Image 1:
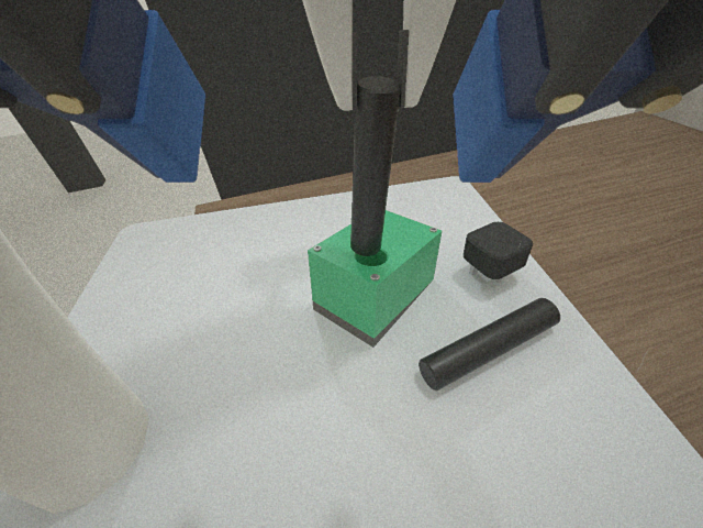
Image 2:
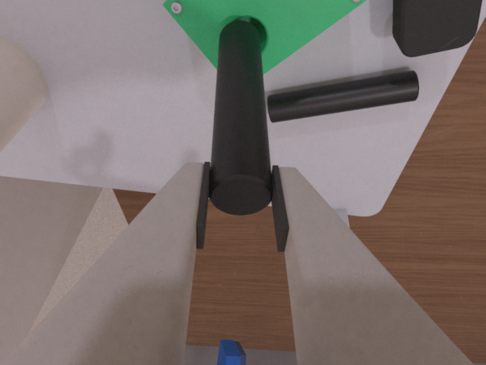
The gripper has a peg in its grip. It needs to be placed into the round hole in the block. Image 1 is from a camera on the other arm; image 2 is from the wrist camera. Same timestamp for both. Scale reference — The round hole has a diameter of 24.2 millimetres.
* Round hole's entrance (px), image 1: [371, 255]
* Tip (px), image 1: [365, 246]
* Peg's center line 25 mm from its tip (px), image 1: [367, 219]
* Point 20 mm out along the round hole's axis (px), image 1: [372, 233]
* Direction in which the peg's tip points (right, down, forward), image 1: [-0.02, 0.70, 0.71]
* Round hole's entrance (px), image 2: [246, 39]
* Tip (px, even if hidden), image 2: [239, 39]
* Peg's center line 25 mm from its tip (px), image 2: [239, 64]
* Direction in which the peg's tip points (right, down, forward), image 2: [-0.01, -0.76, 0.65]
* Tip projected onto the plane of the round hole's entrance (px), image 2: [239, 35]
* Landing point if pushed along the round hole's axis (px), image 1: [365, 254]

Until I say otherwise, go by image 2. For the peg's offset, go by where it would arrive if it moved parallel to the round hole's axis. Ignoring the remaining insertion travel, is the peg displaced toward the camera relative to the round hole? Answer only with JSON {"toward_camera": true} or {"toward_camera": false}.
{"toward_camera": true}

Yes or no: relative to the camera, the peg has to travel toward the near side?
No

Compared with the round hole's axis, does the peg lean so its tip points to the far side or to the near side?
Near side

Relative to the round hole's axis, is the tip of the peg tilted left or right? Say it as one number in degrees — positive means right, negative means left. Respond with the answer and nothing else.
1

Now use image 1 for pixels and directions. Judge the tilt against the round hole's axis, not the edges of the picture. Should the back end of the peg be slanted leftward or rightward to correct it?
It should be slanted leftward.

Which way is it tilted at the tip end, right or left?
left
